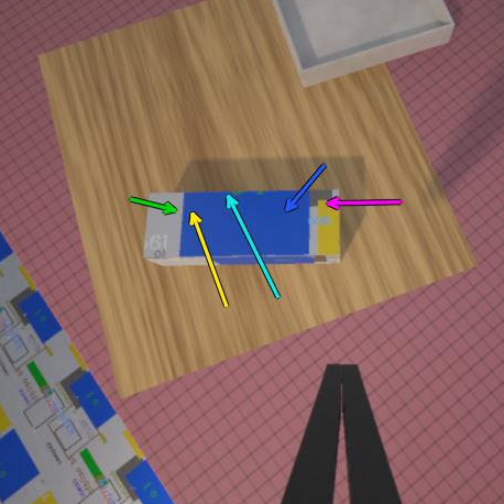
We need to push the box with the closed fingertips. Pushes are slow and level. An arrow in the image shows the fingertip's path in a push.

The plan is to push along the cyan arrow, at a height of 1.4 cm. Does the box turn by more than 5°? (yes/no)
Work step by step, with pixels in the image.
The push goes from (277, 296) to (228, 197).
In the image, it goes mostly up.
The center of mass is at (247, 229).
The push's line passes through the center of mass.
Pushing up, through the center of mass, slides it with almost no turn.
Answer: no
